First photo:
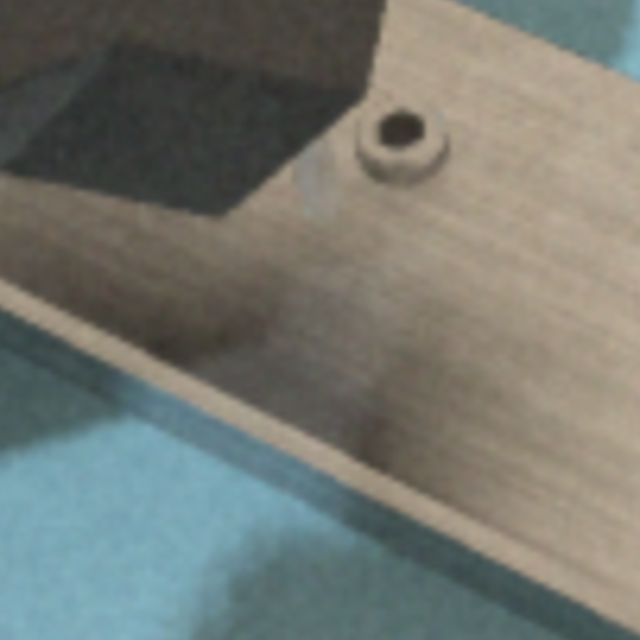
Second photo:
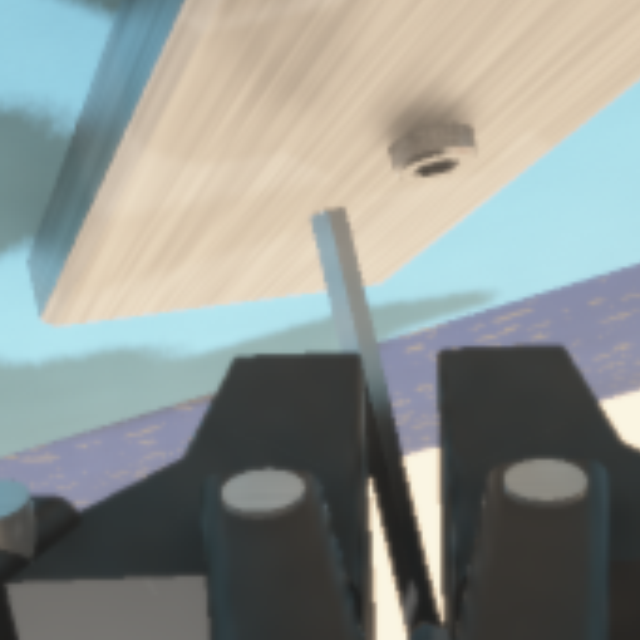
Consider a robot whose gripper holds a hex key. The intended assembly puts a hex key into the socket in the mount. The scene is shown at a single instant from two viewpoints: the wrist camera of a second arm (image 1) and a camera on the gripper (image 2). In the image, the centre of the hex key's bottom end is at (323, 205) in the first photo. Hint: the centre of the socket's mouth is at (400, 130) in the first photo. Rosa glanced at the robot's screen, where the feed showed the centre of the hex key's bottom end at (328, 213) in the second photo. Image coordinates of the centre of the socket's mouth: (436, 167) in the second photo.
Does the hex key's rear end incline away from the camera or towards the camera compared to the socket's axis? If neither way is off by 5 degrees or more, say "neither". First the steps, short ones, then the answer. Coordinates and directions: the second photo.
If it were straight, the hex key would be seen about 75° from end-on
It's seen about 73° from end-on
Its rear end leans 75 - 73 = 2° towards the camera, so its leading end points away from the camera
=> neither
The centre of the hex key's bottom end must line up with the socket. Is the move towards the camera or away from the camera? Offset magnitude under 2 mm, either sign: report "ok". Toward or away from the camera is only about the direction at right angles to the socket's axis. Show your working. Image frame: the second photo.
The second photo: leading end at (328, 213), socket at (436, 167)
The first photo: leading end at (323, 205), socket at (400, 130)
Let g be the gap along the axis, d the offset away from the second photo's camera, and s the offset to the right in the second photo
s ≈ -8.9 mm
In the second photo it looks 1.3 mm out along the axis: 0.96 g + 0.28 d + 0.01 s = 1.3
In the first photo it looks -6.0 mm across the axis (right is positive): 0.96 d + 0.26 s = -6.0
Solving: g = 2.6 mm, d = -3.8 mm
=> Away
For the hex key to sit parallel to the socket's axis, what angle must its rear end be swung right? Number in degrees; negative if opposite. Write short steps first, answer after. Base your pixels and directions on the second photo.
Leading end at (328, 213)
30 mm back along its center line: (417, 601)
If it were straight, that would be at (415, 602)
The difference has a component of 3.0 px right
At about 13.29 px/mm, that's 3.0 / 13.29 = 0.2 mm
Its rear end leans asin(0.2 / 30) = 0° that way
=> 0
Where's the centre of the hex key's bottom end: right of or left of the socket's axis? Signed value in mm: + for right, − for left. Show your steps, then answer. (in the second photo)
Leading end at (328, 213), socket at (436, 167)
Gap along the axis ≈ 2.6 mm
Pushed straight in, it lands at (320, 180)
Its miss has a component of 116.1 px left
Scale that way ≈ 13.04 px/mm
Offset = 116.1 / 13.04 = 8.9 mm
=> -8.9
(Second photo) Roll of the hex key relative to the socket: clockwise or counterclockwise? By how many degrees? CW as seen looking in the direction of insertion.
Can't tell exactly from this view: probably between 13 degrees counterclockwise and 47 degrees counterclockwise. I'd look again from closer, or from another side.
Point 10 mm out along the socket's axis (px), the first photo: (386, 40)
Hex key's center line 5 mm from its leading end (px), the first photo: (313, 160)
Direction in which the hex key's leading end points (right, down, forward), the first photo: [0.05, 0.68, 0.73]
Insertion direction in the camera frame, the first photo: [0.03, 0.68, 0.74]
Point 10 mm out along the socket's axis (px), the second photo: (464, 293)
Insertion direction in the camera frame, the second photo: [-0.22, -0.98, 0.00]
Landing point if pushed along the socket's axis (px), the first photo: (327, 227)
